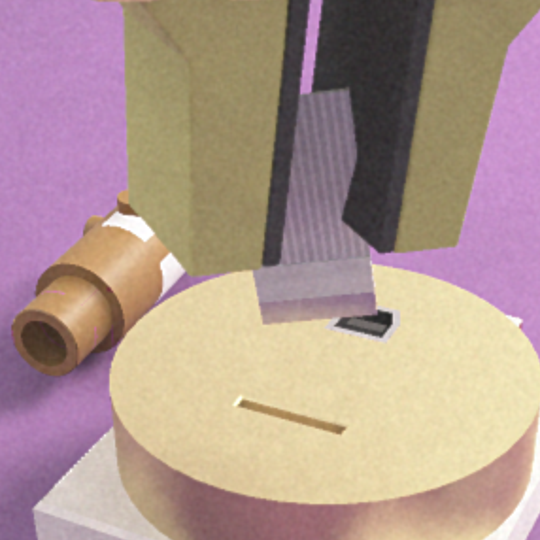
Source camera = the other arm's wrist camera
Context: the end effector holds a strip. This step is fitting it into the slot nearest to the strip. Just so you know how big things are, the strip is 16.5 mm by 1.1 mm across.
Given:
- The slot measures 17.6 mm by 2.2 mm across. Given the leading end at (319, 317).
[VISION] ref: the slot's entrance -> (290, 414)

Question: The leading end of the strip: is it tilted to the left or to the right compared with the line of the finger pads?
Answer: Right
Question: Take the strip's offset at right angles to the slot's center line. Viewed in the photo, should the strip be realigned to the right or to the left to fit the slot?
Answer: Left
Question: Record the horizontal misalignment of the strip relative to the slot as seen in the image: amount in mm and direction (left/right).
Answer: 4.4 mm right
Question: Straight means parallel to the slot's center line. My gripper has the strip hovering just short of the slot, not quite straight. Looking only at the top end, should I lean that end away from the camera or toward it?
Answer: Away from the camera.
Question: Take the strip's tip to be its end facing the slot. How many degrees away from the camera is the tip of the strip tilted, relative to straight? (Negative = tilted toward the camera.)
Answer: 5°
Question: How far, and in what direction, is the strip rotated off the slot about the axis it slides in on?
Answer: 23 degrees counterclockwise
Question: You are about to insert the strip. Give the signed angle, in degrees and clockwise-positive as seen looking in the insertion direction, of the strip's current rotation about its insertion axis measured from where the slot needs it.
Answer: -23°
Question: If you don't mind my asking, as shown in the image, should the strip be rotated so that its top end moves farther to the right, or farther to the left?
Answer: Its top end should move 8° farther to the right.
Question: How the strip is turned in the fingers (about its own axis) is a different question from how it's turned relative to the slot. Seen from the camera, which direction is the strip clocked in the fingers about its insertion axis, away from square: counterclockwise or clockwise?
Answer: clockwise
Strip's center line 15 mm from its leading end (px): (305, 230)
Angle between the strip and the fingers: 17°
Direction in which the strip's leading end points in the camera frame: [0.20, 0.74, 0.64]
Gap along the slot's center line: 17.7 mm
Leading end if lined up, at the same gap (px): (289, 315)
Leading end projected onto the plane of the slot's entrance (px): (319, 416)
